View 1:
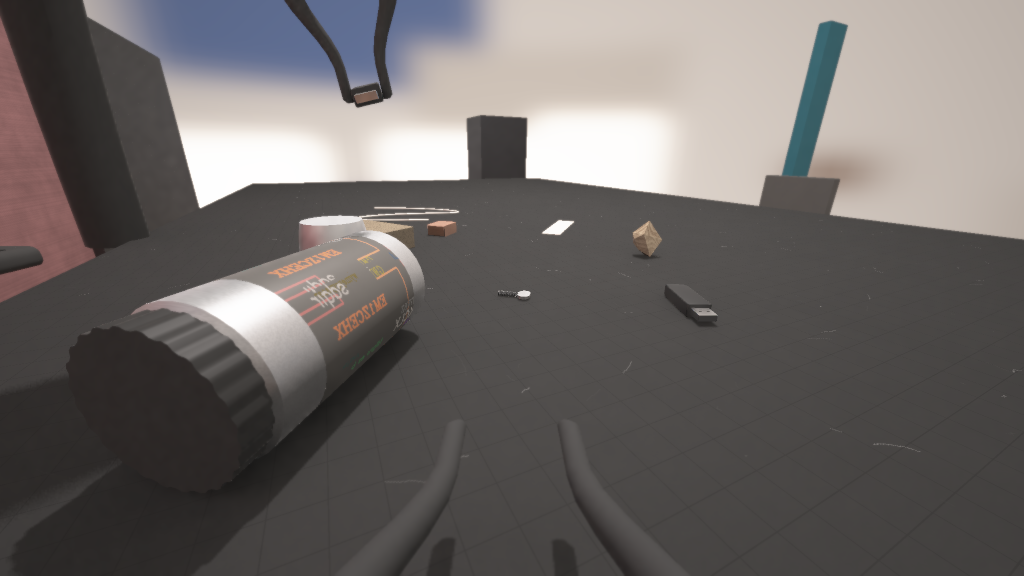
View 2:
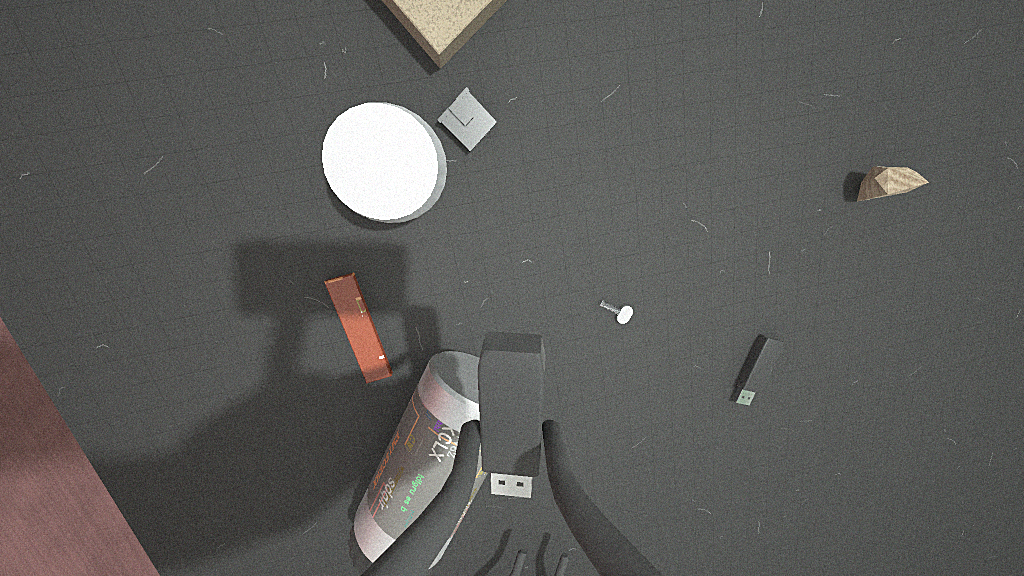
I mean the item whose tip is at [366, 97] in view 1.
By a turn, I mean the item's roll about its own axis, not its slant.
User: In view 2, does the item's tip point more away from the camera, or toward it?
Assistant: Away
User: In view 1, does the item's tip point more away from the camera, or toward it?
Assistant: Toward
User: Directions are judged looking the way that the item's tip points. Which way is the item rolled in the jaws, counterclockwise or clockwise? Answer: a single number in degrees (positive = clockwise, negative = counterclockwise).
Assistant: 6
